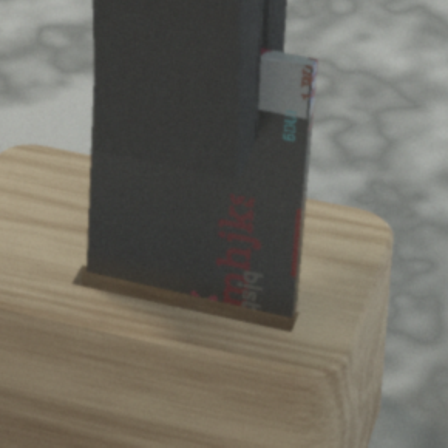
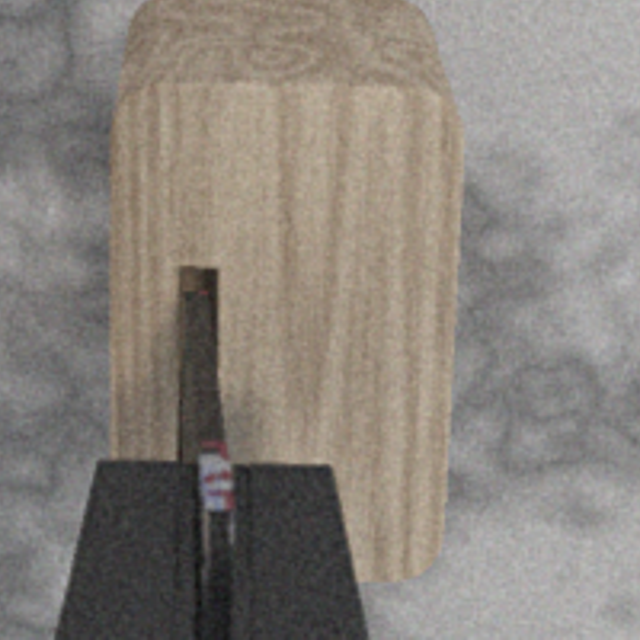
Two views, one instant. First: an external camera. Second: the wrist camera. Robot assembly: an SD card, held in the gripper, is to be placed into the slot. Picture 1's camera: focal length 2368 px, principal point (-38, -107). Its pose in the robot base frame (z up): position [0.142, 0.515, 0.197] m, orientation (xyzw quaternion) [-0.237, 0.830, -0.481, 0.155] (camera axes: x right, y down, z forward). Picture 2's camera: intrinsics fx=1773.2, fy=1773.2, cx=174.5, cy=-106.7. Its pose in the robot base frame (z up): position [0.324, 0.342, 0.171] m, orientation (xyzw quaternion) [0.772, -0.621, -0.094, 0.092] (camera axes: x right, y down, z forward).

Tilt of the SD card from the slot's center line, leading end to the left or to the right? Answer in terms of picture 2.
left

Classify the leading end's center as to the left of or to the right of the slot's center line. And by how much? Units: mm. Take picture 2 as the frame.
0 mm

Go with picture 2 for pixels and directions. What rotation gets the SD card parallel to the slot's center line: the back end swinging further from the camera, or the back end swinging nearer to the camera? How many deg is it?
nearer, 0.6°
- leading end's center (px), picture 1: (190, 290)
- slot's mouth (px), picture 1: (184, 297)
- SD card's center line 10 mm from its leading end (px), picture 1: (194, 215)
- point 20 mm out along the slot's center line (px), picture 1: (187, 152)
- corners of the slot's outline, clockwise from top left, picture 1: (81, 264), (299, 311), (291, 332), (71, 284)
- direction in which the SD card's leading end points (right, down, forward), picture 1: [-0.01, 0.90, 0.43]
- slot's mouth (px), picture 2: (197, 394)
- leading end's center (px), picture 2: (194, 409)
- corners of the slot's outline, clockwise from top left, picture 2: (178, 265), (220, 266), (216, 517), (175, 516)
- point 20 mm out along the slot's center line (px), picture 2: (192, 525)
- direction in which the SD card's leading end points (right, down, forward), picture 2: [-0.04, -0.27, 0.96]
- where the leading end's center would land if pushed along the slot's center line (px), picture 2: (194, 401)
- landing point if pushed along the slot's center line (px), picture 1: (190, 300)

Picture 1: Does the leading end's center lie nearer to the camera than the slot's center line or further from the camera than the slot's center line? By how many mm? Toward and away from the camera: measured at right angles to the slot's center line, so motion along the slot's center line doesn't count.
0 mm

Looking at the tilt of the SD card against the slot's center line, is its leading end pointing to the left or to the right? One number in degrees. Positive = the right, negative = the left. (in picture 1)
-1.8
